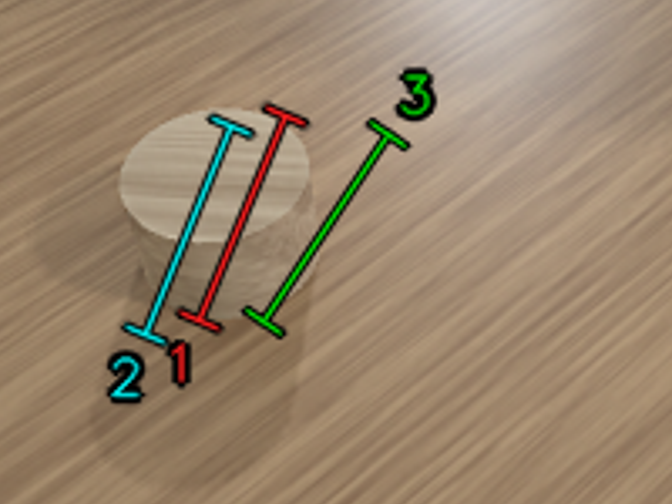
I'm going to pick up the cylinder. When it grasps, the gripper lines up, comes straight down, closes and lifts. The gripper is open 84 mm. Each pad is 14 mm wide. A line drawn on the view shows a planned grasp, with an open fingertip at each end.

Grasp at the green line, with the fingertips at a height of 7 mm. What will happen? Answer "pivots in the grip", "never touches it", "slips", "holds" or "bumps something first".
slips
